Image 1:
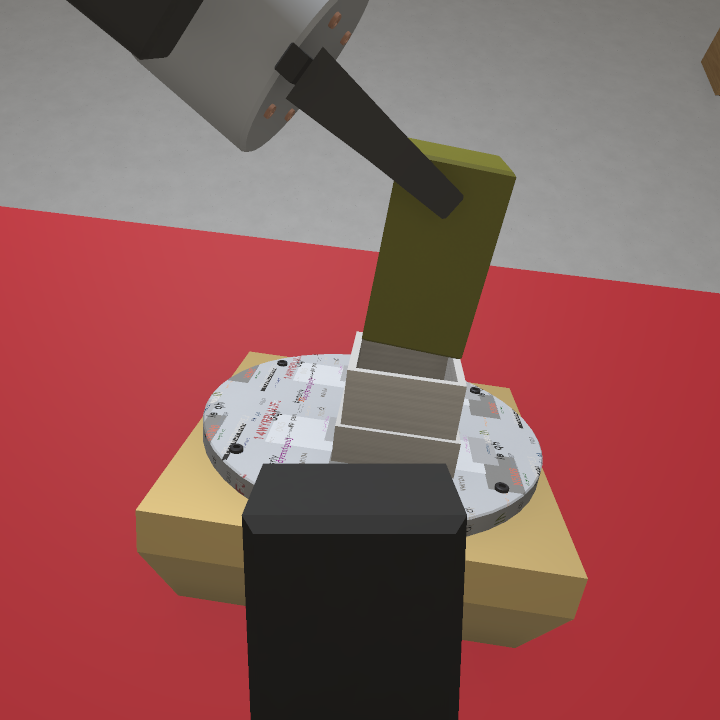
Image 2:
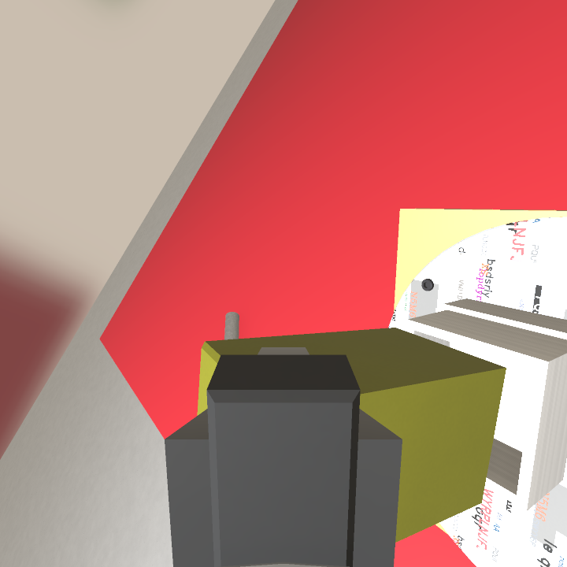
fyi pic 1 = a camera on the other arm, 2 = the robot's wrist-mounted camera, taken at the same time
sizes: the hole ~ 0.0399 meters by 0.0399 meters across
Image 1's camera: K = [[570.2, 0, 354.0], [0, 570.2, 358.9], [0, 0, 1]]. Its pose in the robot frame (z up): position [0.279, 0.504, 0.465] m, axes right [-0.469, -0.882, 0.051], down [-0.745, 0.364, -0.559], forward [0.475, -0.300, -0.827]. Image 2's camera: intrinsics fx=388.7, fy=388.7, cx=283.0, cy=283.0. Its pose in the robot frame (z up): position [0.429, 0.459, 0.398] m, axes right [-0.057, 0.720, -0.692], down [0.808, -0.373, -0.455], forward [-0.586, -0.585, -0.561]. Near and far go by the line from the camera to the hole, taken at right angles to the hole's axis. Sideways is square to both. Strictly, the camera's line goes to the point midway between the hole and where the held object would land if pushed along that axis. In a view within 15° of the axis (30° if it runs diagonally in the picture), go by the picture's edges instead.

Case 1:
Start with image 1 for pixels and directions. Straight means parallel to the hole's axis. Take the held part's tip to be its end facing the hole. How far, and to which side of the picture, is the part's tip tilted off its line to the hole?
4° to the left

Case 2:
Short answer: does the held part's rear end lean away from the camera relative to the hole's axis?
no

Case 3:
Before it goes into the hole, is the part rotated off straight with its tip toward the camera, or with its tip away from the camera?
It's rotated with its tip away from the camera.

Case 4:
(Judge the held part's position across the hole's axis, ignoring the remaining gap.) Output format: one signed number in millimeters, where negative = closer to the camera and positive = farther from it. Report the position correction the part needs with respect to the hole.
4.1

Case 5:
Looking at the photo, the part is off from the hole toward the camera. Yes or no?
Yes

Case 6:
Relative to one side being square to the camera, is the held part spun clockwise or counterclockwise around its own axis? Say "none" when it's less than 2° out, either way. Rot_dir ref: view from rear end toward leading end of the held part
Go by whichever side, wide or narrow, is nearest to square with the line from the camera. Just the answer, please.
counterclockwise
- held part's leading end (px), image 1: (411, 330)
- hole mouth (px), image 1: (406, 356)
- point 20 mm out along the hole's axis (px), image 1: (414, 311)
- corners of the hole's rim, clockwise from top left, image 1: (363, 334), (450, 346), (458, 382), (356, 367)
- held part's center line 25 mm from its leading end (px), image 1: (425, 272)
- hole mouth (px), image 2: (460, 404)
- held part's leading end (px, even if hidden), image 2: (436, 404)
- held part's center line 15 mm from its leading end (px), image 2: (401, 412)
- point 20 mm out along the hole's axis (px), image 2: (420, 423)
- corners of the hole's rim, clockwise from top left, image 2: (414, 330), (534, 368), (516, 495), (406, 430)
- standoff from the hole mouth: 13.2 mm
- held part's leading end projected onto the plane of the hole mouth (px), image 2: (461, 393)
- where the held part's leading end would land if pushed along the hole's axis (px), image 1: (406, 360)
